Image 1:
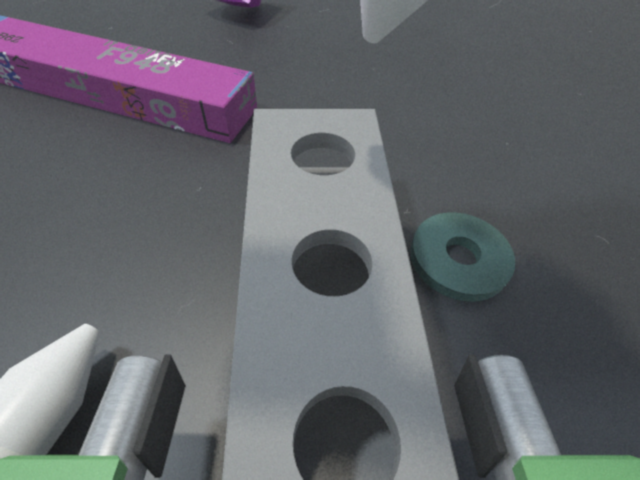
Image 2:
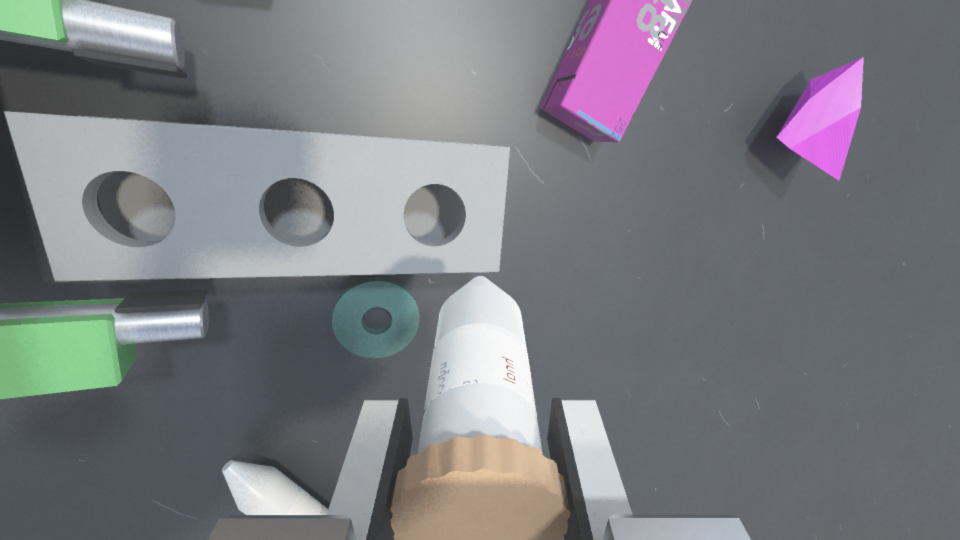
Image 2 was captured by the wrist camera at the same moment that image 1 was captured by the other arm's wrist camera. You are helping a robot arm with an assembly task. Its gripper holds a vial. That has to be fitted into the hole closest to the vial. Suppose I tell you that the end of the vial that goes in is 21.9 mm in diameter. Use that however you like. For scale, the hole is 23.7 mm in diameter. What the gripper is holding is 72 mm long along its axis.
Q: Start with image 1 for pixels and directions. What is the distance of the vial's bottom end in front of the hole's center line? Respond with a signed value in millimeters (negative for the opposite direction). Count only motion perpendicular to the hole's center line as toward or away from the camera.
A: -10
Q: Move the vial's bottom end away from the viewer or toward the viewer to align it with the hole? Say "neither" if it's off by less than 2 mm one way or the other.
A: Toward
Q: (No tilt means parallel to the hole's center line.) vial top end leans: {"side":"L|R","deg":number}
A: {"side":"R","deg":13}
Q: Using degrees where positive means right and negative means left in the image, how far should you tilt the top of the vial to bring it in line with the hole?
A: -13°
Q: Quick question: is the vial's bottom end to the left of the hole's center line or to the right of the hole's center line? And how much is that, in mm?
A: 12 mm right
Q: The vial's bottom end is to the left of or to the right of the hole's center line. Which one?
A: Right
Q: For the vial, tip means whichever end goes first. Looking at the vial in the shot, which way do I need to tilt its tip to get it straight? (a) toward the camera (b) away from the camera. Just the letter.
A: a
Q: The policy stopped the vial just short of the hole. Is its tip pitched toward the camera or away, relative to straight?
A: Its tip is pitched away from the camera.
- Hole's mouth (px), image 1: (323, 152)
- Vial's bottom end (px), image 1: (371, 36)
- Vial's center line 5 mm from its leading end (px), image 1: (377, 21)
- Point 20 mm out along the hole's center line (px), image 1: (325, 104)
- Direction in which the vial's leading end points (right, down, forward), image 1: [-0.23, 0.38, 0.90]
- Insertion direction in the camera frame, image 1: [-0.03, 0.61, 0.80]
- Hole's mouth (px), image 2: (435, 215)
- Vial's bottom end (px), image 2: (480, 283)
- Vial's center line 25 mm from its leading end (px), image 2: (480, 333)
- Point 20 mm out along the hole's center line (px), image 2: (445, 227)
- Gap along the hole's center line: 38 mm
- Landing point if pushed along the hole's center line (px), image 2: (454, 250)
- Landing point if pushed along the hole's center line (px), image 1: (357, 138)
